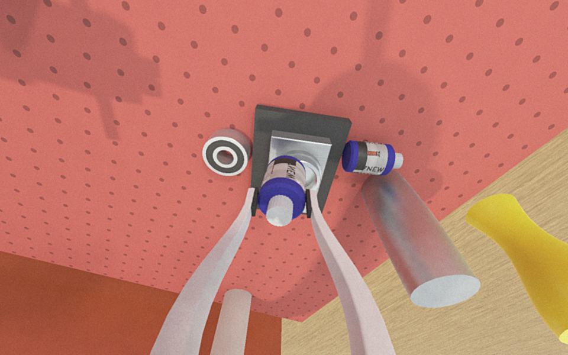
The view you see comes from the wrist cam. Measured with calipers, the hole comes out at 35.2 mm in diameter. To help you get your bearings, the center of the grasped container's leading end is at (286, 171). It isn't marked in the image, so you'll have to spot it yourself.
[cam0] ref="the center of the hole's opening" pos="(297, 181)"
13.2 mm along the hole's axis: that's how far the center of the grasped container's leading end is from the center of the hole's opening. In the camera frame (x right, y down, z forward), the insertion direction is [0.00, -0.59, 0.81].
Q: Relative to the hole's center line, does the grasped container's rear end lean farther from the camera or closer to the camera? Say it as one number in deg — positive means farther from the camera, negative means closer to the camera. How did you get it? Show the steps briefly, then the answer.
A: If it were straight, the grasped container would be seen about 33° from end-on
It's seen about 30° from end-on
Its rear end leans 33 - 30 = 3° closer to the camera, so its leading end points farther from the camera
=> -3
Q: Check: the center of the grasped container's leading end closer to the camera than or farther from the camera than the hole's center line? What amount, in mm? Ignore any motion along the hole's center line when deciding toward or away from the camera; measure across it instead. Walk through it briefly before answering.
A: Leading end at (286, 171), hole at (297, 181)
Gap along the axis ≈ 13.2 mm
Pushed straight in, it lands at (286, 164)
Its miss has a component of 17.2 px closer to the camera
Scale that way ≈ 0.89 px/mm
Offset = 17.2 / 0.89 = 19.3 mm
=> Closer, 19.3 mm
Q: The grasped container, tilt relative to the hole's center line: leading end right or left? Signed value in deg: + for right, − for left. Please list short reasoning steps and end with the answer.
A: Leading end at (286, 171)
50 mm back along its center line: (280, 209)
If it were straight, that would be at (285, 212)
The difference has a component of 5.1 px left
At about 1.5 px/mm, that's 5.1 / 1.5 = 3.4 mm
Its rear end leans asin(3.4 / 50) = 4° that way, so its leading end points right
=> +4
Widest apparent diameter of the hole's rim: 36 px
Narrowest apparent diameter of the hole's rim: 29 px
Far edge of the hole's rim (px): (297, 195)
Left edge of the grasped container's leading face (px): (269, 171)
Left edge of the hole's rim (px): (279, 181)
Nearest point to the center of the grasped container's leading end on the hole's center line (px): (297, 189)
